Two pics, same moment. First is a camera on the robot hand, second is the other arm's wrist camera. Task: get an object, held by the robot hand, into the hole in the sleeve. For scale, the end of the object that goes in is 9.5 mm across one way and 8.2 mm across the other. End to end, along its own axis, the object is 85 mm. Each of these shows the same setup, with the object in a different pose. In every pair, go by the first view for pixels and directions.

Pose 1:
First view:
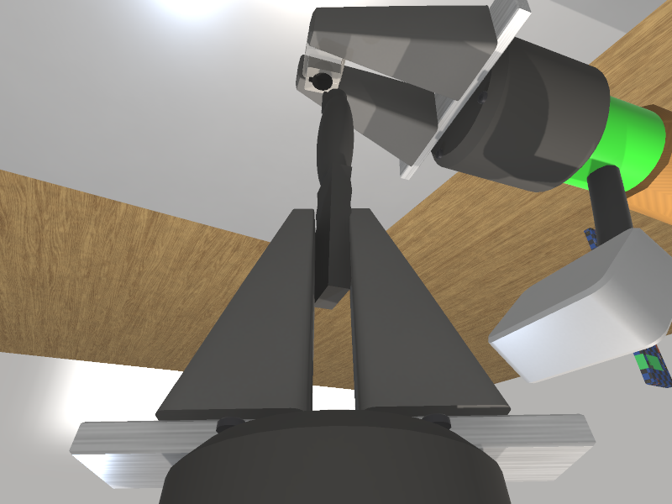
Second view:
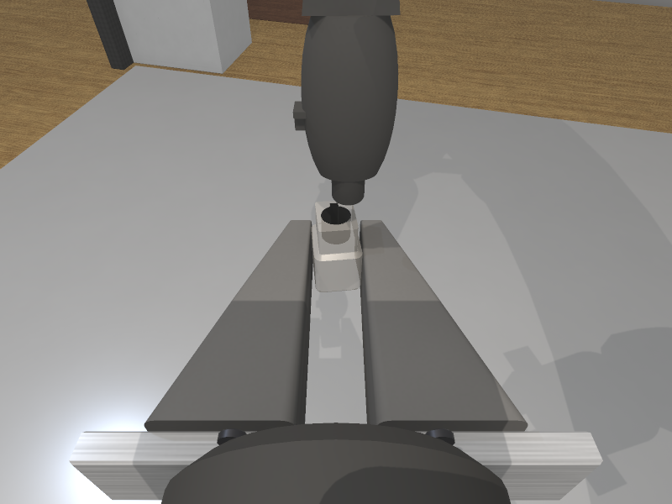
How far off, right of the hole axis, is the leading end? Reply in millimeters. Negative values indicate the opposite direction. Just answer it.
5.9
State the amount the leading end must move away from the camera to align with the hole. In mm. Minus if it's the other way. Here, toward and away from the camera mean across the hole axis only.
1.6
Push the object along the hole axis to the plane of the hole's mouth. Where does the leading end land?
(337, 79)
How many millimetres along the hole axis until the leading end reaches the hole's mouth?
10.4 mm

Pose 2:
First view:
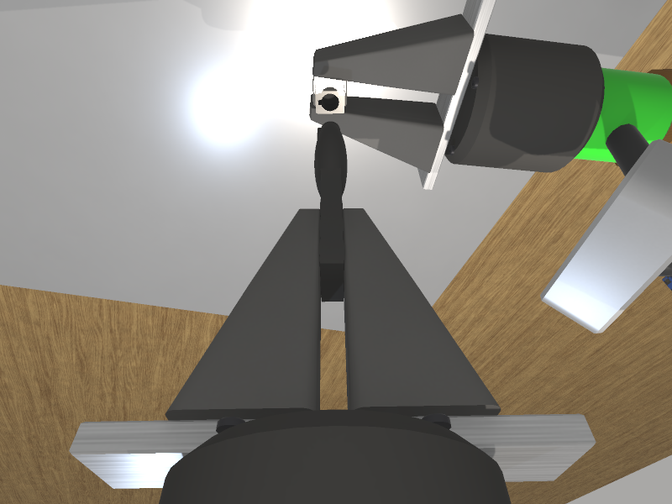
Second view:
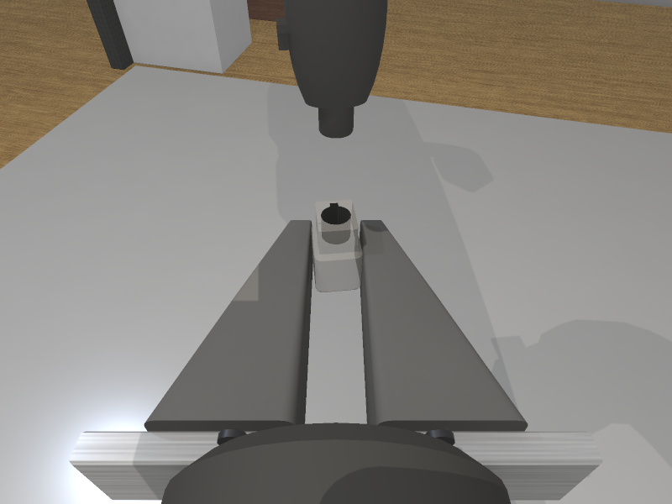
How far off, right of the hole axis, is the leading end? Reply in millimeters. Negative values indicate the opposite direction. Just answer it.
0.0
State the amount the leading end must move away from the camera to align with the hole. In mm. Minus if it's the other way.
0.0
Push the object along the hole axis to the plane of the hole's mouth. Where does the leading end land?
(330, 102)
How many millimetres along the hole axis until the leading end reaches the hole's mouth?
25.5 mm

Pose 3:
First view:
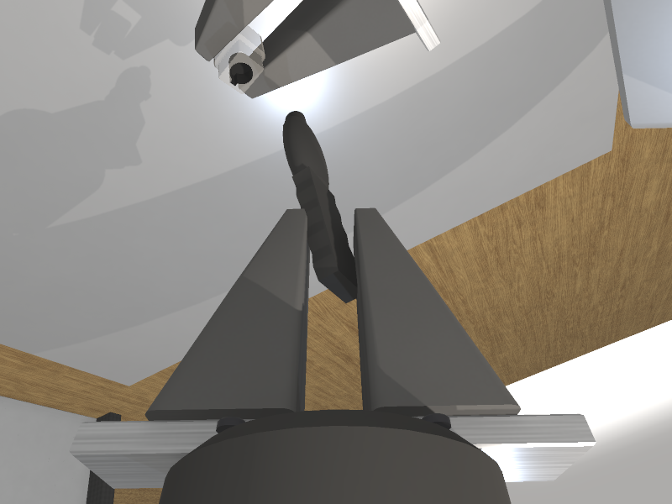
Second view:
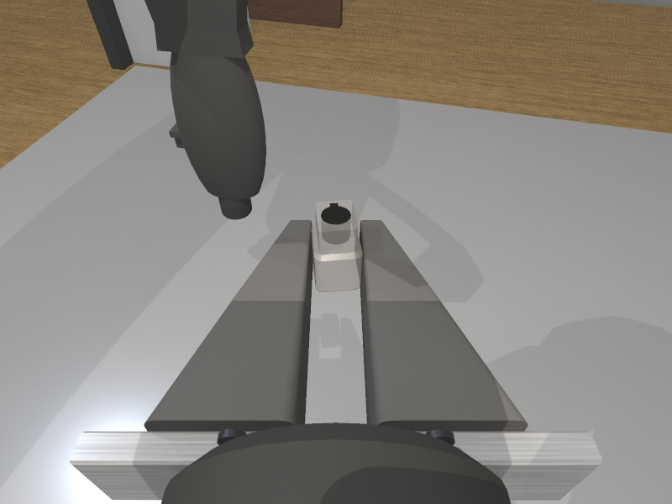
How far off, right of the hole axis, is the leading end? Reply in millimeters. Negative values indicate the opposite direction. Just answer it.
17.0
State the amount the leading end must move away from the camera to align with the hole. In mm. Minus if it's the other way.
-20.8
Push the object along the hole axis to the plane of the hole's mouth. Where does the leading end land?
(293, 114)
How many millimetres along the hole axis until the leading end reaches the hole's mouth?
3.2 mm
